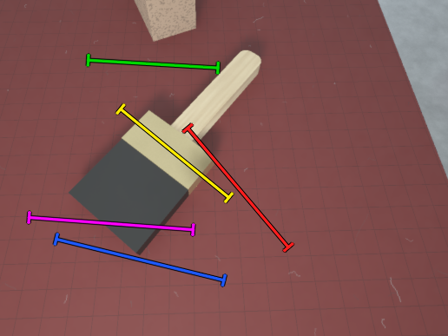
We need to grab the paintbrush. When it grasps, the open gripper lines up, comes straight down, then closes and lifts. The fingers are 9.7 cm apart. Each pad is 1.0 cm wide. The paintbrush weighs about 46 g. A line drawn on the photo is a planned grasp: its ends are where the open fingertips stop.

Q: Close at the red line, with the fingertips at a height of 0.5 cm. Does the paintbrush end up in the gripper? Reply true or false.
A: false
